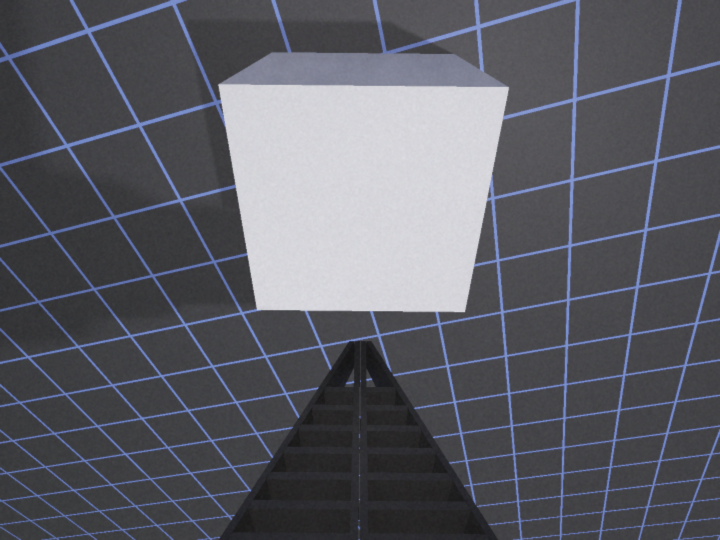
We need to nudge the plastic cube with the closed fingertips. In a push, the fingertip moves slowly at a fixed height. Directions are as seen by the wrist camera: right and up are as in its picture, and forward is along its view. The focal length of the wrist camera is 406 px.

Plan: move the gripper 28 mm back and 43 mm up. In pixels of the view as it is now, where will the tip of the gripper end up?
(361, 192)

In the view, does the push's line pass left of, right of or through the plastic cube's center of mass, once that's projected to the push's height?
Through it

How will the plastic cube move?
It slides along with almost no turn.
